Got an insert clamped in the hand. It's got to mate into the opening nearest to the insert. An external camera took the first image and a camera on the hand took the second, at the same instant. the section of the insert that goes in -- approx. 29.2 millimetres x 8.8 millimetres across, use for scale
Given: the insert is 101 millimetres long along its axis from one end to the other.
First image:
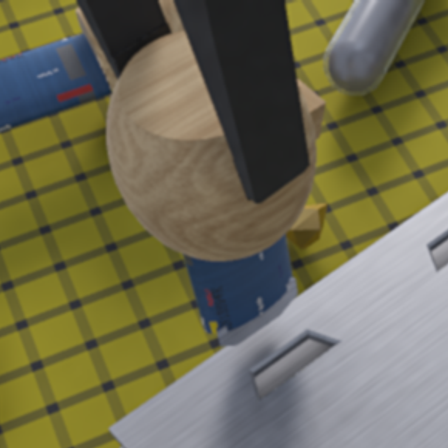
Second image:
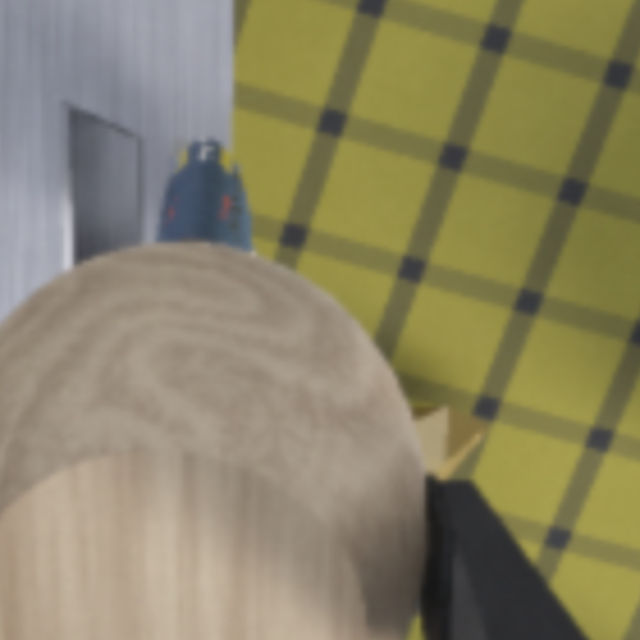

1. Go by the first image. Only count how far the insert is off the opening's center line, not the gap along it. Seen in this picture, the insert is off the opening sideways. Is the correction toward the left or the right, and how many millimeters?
Toward the right, 7.7 mm

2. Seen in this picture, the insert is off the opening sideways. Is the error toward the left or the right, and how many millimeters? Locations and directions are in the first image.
Toward the left, 7.7 mm

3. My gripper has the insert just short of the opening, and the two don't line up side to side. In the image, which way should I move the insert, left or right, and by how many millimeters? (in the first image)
Right, 7.7 mm

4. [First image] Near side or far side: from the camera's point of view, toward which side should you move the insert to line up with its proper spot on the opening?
Near side

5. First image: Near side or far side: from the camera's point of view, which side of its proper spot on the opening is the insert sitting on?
Far side

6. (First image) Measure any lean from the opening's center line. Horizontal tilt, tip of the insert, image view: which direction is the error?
Left

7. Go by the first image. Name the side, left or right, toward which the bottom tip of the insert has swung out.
left
